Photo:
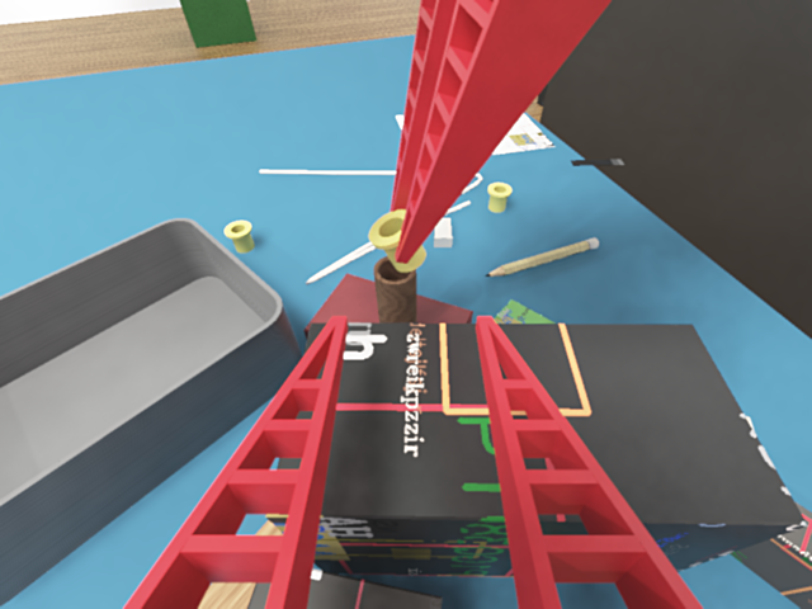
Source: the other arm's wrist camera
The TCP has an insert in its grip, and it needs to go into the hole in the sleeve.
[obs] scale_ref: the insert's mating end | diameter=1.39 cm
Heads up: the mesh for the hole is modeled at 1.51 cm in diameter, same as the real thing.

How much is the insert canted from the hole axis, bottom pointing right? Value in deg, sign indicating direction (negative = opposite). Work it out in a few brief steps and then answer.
Bottom at [410, 259]
10 mm back along its center line: [399, 241]
If it were straight, that would be at [409, 239]
The difference has a component of 9.9 px left
At about 2.6 px/mm, that's 9.9 / 2.6 = 3.8 mm
Its tail end leans asin(3.8 / 10) = 22° that way, so its bottom points right
=> 22
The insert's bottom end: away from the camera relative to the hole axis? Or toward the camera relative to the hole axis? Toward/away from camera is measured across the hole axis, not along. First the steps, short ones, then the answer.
Bottom at [410, 259], hole at [394, 269]
Gap along the axis ≈ 19.9 mm
Pushed straight in, it lands at [410, 292]
Its miss has a component of 24.3 px toward the camera
Scale that way ≈ 1.57 px/mm
Offset = 24.3 / 1.57 = 15.5 mm
=> Toward
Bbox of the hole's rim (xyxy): [378, 258, 411, 280]
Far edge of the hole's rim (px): [394, 258]
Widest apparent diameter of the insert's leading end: 34 px
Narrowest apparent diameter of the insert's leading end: 22 px
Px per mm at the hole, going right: 2.2
